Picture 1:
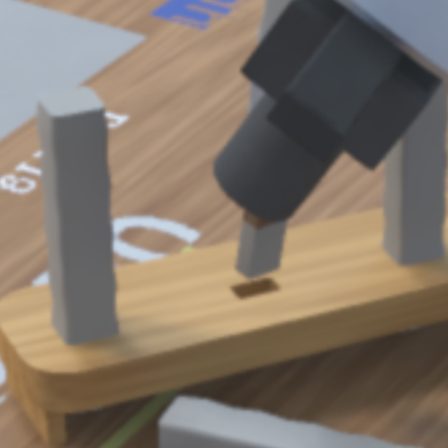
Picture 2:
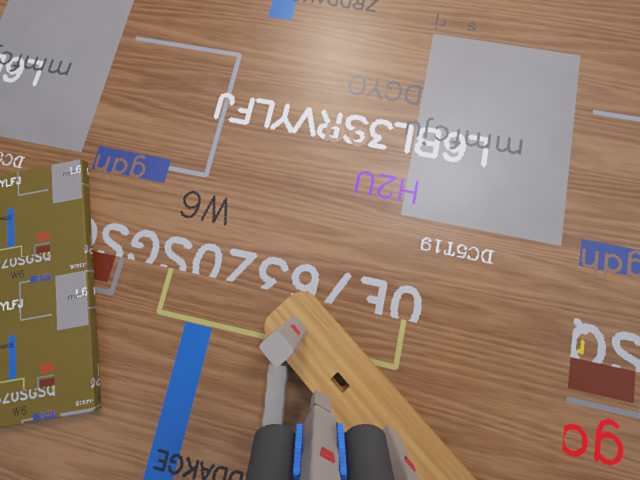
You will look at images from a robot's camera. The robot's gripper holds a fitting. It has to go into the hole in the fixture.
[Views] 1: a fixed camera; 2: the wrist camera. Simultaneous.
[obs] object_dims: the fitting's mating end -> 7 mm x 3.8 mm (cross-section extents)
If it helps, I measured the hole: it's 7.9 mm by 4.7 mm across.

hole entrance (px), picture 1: (255, 288)
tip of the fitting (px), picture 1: (257, 269)
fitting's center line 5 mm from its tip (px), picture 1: (261, 244)
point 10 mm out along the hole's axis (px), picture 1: (254, 238)
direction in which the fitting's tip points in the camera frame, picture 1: [-0.25, 0.81, 0.53]
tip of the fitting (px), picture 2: (320, 397)
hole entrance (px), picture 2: (340, 382)
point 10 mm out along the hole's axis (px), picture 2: (340, 390)
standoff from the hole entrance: 9.1 mm
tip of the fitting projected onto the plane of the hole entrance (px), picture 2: (321, 389)
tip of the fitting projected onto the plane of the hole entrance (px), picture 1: (258, 315)

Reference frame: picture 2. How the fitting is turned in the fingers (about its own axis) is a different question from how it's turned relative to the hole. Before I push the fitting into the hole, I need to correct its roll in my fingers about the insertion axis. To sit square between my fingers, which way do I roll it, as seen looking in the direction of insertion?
Counterclockwise

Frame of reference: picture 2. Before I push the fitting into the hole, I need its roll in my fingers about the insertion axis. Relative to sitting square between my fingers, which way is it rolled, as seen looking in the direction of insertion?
Clockwise

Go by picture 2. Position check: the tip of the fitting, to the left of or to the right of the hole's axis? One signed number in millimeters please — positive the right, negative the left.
-7.9

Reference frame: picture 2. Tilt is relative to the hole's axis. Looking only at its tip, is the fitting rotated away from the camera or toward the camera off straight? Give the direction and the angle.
Toward the camera, 8°

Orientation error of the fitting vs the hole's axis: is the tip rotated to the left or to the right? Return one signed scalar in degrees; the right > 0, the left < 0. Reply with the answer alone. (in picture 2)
-2

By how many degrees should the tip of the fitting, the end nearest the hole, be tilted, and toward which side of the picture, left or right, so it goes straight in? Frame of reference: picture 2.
2° to the right

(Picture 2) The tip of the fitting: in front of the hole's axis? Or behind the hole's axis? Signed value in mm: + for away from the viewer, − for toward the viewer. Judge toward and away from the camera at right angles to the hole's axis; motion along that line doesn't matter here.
3.4

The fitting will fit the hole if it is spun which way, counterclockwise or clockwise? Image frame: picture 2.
clockwise

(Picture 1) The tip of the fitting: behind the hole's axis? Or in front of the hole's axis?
in front
